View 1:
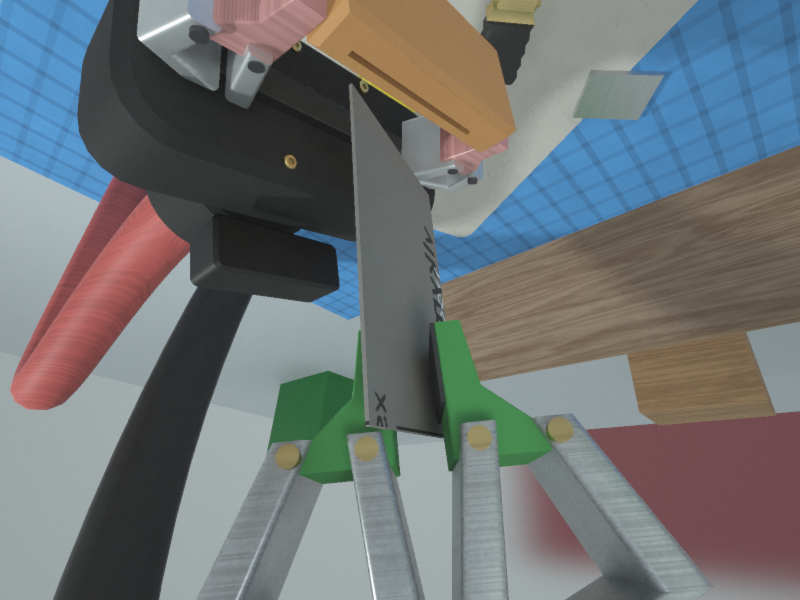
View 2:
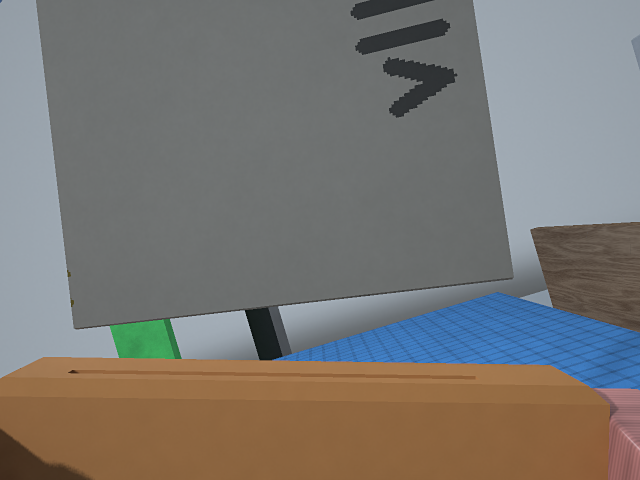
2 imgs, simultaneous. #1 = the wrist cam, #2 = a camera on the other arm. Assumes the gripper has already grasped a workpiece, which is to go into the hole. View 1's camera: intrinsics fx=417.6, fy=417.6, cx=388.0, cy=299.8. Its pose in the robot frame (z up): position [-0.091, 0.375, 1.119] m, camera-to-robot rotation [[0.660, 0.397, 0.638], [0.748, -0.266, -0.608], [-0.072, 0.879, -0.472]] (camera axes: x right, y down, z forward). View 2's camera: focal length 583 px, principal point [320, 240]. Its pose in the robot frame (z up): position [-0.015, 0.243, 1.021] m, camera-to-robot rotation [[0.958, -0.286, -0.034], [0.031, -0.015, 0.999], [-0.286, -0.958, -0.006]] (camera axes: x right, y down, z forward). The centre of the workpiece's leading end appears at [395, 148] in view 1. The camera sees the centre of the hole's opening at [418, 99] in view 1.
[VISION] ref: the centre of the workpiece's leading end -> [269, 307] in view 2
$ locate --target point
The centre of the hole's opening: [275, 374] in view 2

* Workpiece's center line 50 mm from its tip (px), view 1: [410, 293]

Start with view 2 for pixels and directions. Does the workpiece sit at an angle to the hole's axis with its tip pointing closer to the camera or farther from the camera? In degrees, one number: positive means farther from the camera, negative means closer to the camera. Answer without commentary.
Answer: -4.1

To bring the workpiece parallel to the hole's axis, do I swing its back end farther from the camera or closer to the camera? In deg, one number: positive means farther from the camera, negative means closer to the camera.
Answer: -4.1
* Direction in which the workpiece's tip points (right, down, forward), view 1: [-0.07, -0.91, 0.40]
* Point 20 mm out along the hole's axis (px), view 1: [429, 157]

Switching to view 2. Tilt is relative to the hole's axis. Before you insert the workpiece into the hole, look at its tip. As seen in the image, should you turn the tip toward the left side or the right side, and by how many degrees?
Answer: The left side, 8.7 degrees

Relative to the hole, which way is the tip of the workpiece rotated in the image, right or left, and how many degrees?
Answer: Right, 8.7 degrees
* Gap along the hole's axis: 10.6 mm

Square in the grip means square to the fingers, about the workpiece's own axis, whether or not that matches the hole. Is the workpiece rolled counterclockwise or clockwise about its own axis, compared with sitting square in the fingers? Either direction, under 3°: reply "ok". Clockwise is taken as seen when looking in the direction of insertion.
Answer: Counterclockwise
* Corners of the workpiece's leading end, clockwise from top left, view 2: [82, 328], [87, 327], [500, 280], [500, 280]

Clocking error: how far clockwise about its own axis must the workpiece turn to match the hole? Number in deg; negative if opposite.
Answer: -18.7

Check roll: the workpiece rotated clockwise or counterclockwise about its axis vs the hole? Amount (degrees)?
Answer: Clockwise, 18.7°
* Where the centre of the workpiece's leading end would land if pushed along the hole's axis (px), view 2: [267, 399]

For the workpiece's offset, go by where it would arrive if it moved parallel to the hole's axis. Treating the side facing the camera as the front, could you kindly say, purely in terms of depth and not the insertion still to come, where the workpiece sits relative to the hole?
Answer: In front of it

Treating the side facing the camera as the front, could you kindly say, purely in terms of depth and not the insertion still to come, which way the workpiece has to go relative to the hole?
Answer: Toward the back
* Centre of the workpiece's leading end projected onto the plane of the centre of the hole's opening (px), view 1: [391, 120]
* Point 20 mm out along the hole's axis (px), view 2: [279, 226]

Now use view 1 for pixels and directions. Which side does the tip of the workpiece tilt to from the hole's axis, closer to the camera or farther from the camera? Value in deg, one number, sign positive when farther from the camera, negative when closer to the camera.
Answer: 9.3

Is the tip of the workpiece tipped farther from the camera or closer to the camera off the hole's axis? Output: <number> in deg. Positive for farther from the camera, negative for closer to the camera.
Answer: 9.3

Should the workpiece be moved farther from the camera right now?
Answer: No

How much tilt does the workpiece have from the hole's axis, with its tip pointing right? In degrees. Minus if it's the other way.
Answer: 2.2

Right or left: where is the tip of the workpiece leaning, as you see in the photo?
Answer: right
